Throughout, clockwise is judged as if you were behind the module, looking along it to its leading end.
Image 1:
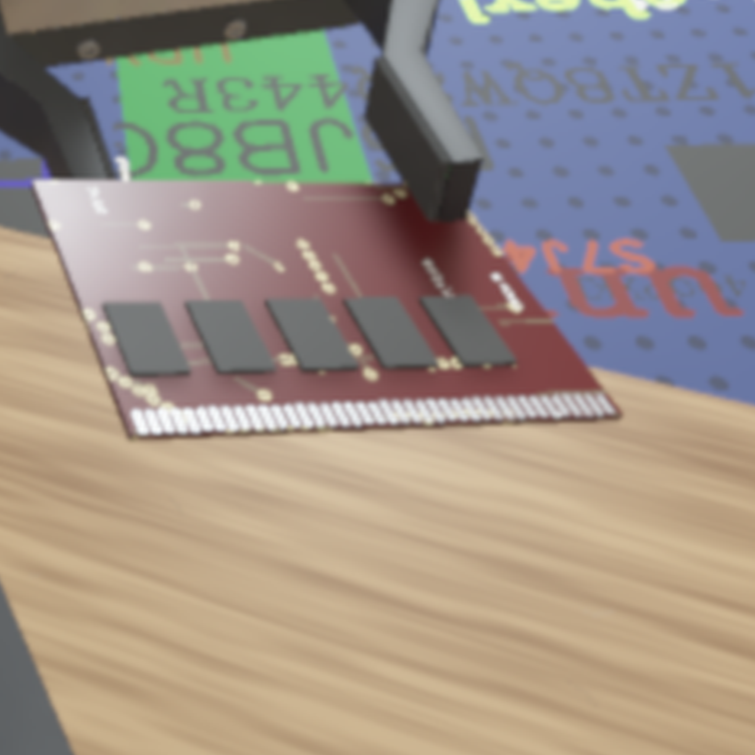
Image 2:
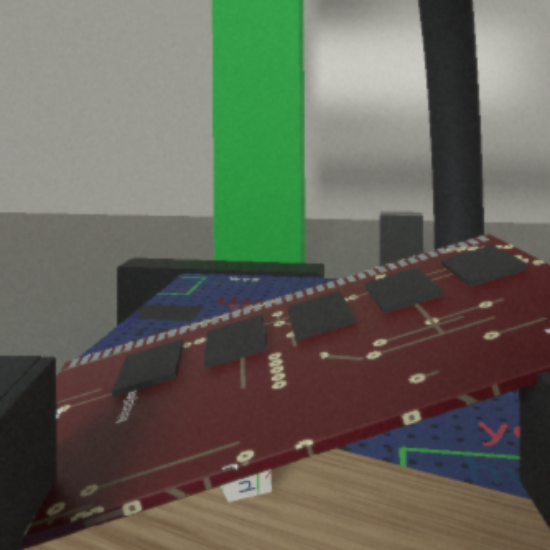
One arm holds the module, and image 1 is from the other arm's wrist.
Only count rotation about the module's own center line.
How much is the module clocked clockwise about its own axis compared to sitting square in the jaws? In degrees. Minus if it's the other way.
-15
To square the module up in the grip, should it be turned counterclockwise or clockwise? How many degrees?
Clockwise, 15°
